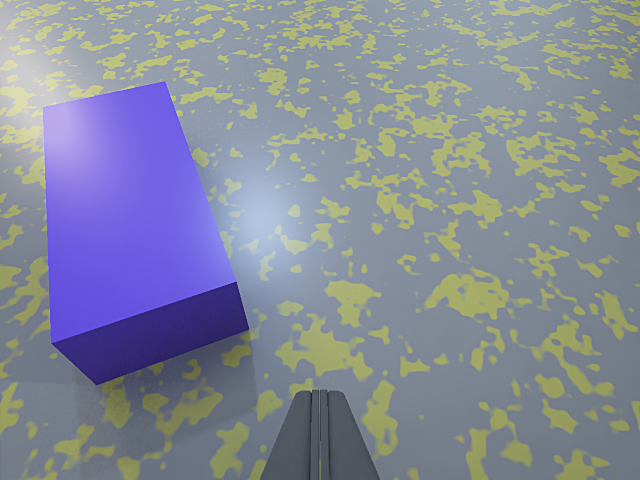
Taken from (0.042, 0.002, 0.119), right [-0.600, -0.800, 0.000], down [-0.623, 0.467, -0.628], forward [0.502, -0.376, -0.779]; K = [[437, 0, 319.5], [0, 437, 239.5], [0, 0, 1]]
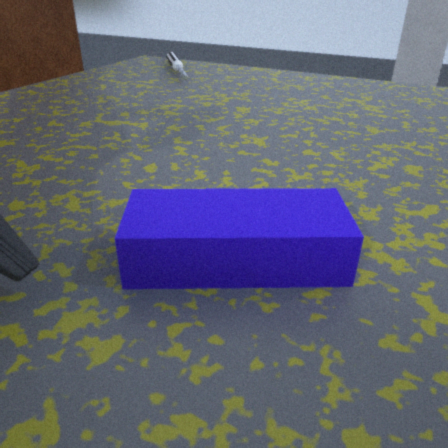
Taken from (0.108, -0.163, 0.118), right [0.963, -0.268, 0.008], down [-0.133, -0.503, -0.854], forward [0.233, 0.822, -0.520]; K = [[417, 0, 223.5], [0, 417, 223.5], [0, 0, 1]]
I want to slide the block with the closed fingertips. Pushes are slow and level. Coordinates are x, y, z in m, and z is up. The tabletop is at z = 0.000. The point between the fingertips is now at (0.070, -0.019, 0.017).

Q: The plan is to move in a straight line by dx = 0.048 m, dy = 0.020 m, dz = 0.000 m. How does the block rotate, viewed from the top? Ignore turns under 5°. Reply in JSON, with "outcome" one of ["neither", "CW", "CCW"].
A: {"outcome": "CW"}

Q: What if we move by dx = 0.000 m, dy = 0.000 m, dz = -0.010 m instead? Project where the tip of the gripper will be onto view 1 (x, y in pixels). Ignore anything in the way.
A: (319, 411)

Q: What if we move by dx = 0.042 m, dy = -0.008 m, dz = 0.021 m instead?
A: (244, 215)

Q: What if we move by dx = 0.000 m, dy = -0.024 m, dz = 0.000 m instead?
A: (394, 341)

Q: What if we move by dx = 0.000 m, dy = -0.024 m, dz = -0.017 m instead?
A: (387, 367)

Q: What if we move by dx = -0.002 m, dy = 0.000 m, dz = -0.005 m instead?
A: (324, 410)

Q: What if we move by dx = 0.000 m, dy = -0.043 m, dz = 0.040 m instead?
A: (494, 196)
